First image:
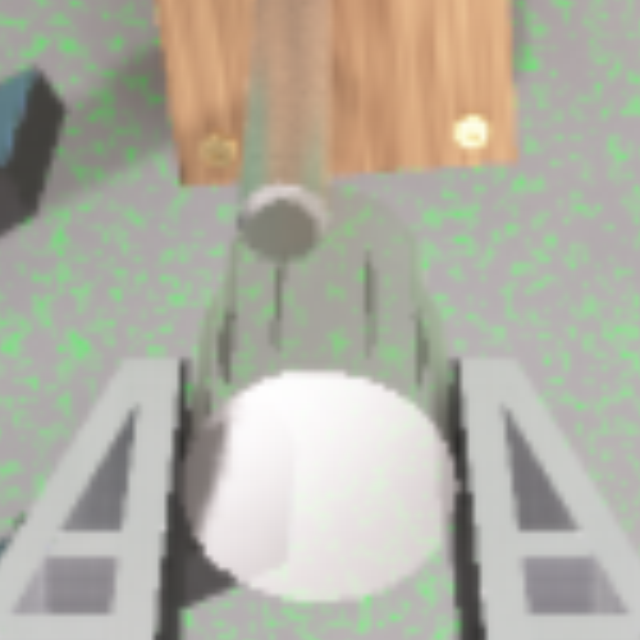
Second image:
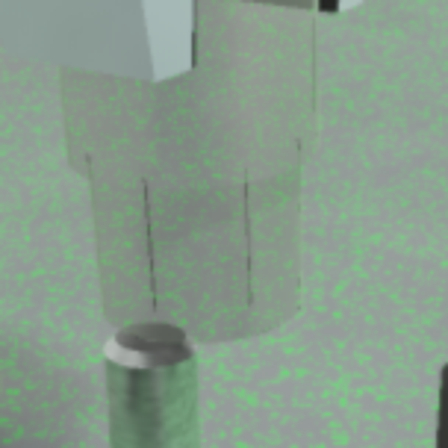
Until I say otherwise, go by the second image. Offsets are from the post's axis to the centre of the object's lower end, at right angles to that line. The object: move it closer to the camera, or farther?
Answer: Closer

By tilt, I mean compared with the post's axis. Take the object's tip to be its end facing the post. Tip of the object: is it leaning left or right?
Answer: Right.

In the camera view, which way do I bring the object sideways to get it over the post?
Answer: To the left

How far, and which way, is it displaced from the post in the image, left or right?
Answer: 5.2 mm right

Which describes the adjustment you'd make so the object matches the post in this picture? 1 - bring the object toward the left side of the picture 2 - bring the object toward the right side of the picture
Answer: 1
